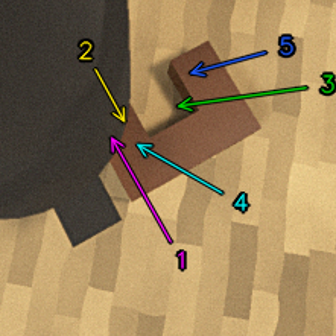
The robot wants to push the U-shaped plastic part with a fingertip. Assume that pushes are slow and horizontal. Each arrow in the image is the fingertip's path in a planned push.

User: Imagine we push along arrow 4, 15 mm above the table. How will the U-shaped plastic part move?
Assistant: It slides, and turns clockwise by about 30° (seen from above).
